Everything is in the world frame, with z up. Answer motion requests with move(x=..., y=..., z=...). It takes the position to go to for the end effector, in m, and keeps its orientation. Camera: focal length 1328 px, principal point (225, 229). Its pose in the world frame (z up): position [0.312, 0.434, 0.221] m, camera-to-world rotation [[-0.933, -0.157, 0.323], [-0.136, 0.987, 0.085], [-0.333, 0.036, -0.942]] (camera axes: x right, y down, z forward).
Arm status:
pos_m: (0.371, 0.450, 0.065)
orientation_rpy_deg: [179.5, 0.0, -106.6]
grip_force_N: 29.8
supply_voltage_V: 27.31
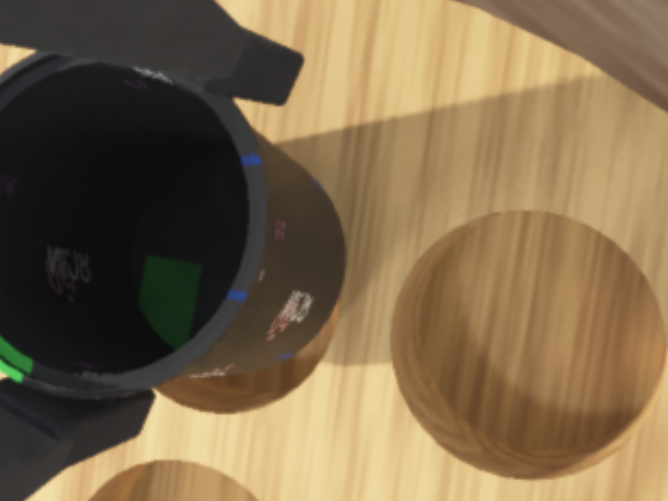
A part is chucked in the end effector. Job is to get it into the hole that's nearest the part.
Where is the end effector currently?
(0.371, 0.450, 0.065)

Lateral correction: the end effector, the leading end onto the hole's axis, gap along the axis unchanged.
move(x=0.375, y=0.456, z=0.065)

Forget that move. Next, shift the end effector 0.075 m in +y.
move(x=0.371, y=0.525, z=0.065)
